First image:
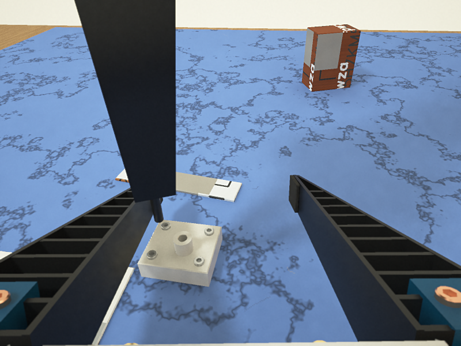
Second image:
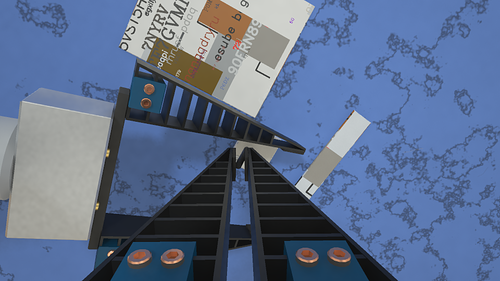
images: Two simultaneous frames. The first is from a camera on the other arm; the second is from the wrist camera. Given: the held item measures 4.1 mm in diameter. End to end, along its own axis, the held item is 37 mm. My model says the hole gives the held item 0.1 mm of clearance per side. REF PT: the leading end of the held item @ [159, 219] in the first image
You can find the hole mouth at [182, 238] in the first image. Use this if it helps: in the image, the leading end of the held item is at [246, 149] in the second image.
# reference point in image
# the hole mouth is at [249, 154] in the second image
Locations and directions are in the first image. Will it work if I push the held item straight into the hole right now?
No. Tilt the held item's rear end 9.0 deg away from the camera, pivoting on its leading end. Shift the held item 8.8 mm right and 3.3 mm away from the camera. Then push it straight in.
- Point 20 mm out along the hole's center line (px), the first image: [177, 207]
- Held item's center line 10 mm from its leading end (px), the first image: [156, 204]
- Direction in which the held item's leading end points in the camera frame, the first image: [-0.04, 0.71, 0.70]
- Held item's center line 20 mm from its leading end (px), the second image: [242, 157]
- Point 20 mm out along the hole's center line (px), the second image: [250, 162]
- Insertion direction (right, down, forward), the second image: [-0.02, -0.23, 0.97]
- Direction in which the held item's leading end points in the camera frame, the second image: [0.13, -0.24, 0.96]
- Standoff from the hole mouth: 18.6 mm
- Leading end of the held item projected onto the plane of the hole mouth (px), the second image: [246, 143]
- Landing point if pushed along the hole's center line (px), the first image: [165, 247]
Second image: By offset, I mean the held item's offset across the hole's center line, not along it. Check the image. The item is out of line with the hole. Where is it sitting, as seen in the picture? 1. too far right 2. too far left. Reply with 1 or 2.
2
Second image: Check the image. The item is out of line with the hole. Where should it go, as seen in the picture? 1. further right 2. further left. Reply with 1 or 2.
1
